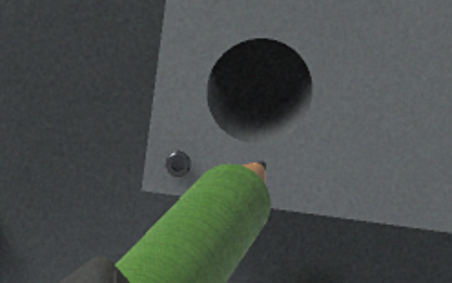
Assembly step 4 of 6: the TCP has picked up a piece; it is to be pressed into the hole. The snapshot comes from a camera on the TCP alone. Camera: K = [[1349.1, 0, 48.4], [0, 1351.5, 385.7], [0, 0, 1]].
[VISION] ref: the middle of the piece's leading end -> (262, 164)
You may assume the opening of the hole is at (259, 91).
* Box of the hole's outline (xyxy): [206, 38, 312, 143]
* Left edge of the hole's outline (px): (206, 90)
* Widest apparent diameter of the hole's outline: 107 px
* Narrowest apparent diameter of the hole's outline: 103 px
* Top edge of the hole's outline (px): (262, 38)
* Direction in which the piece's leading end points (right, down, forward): [0.30, -0.35, 0.89]
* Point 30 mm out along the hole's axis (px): (257, 133)
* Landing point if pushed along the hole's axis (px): (262, 146)
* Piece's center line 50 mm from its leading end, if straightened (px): (260, 264)
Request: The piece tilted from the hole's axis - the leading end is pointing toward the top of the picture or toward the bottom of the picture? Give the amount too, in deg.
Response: Down, 2 degrees
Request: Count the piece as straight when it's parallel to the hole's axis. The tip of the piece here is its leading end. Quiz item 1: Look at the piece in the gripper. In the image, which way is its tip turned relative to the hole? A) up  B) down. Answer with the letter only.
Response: B
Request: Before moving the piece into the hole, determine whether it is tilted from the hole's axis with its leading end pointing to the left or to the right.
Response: Right
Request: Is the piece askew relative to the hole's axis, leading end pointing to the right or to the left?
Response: Right
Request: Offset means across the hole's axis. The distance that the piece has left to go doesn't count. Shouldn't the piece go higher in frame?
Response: Yes
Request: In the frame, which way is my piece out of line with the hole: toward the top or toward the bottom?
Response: bottom
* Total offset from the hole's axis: 9.0 mm
